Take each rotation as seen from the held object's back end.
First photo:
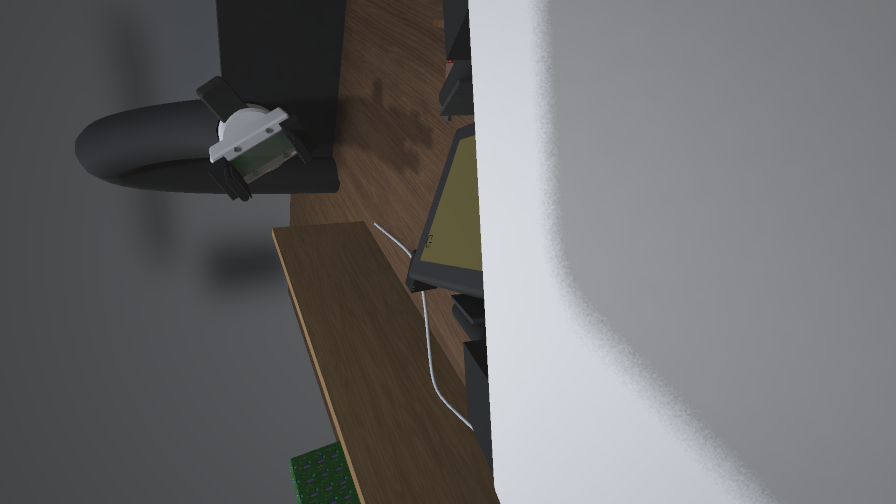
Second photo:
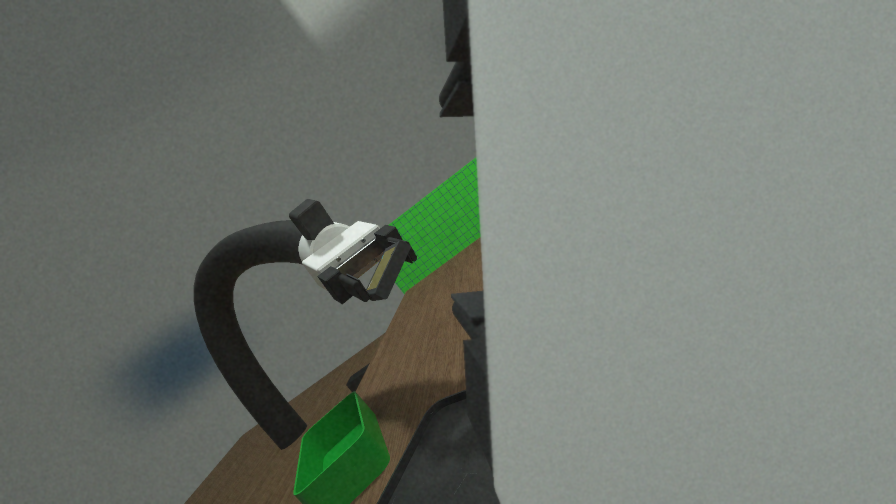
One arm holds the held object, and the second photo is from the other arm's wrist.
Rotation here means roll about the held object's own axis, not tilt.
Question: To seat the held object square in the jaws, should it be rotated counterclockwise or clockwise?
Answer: counterclockwise

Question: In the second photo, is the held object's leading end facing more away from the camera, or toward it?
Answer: toward

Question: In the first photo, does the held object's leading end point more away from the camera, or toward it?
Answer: away
